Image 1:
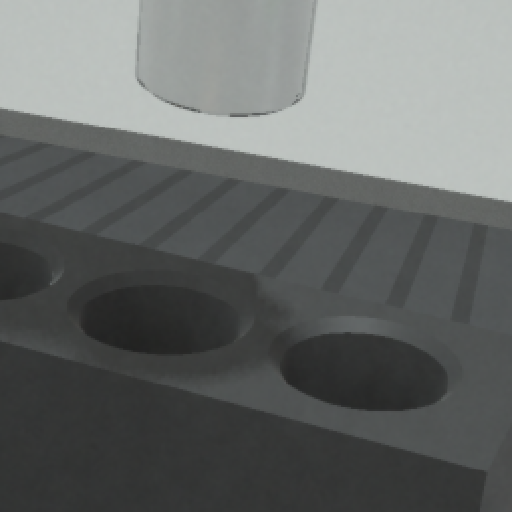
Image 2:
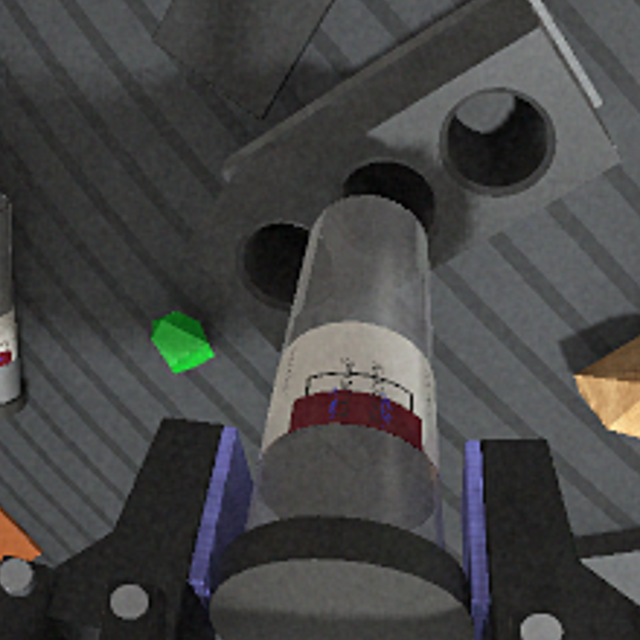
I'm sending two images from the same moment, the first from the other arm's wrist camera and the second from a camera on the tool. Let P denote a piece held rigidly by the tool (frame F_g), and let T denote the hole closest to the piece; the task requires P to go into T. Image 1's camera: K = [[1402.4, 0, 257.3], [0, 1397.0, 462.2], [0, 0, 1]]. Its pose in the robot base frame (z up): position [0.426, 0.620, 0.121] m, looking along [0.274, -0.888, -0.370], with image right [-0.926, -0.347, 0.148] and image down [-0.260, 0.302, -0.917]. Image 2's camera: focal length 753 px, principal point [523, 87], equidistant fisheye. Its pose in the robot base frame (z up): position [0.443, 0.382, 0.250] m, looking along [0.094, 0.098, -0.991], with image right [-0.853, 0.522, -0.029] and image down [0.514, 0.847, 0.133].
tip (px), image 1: [219, 86]
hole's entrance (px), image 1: [161, 309]
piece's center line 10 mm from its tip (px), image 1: [225, 23]
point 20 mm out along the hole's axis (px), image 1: [166, 197]
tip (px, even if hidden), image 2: [368, 246]
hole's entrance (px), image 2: [386, 209]
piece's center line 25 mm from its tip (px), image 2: [362, 308]
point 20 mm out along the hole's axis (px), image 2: [379, 245]
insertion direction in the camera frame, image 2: [-0.08, -0.30, 0.95]
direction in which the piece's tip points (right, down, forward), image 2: [-0.13, -0.30, 0.94]
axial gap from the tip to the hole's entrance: 36.8 mm
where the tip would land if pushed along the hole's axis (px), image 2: [383, 178]
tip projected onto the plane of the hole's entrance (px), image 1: [206, 297]
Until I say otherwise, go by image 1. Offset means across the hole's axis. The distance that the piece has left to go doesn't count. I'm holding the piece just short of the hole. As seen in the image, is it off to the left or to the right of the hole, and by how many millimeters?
To the right, 7.5 mm
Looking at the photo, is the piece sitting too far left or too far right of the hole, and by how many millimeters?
Too far right, 7.5 mm
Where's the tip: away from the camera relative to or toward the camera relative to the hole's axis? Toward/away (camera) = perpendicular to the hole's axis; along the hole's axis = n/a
away
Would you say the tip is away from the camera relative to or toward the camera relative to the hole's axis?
away
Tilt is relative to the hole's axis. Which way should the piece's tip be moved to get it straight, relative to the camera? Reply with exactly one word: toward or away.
toward
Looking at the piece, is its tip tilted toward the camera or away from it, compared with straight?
away
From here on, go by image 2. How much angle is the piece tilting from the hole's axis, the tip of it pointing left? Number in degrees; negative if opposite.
3
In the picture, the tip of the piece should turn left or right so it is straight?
right
